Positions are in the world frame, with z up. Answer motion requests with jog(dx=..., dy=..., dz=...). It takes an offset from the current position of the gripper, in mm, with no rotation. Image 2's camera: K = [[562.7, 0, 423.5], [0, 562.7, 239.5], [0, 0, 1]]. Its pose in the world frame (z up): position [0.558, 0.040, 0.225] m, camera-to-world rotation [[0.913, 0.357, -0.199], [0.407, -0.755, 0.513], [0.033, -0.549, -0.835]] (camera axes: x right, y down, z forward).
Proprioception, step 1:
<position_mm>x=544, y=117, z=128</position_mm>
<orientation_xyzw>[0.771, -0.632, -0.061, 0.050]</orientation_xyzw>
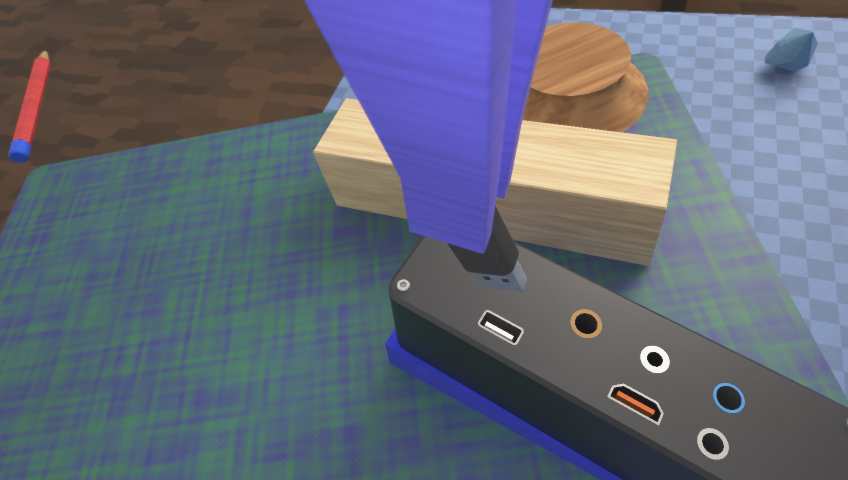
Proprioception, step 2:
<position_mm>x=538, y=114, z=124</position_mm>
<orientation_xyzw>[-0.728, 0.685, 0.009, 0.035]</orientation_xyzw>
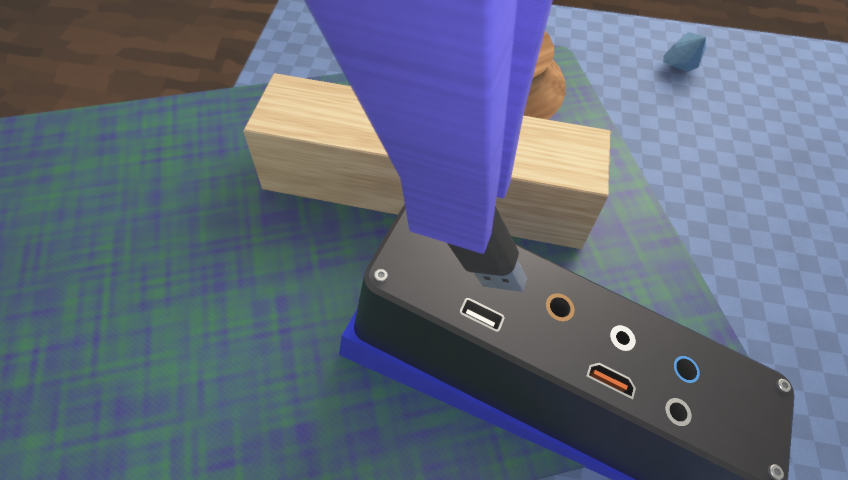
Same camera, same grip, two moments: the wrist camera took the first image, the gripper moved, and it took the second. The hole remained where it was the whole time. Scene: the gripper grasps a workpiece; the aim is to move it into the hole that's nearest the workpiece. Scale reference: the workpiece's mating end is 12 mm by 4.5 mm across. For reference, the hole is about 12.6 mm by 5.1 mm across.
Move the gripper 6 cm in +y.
jog(dx=0, dy=60, dz=0)
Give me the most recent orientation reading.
[-0.728, 0.685, 0.009, 0.035]
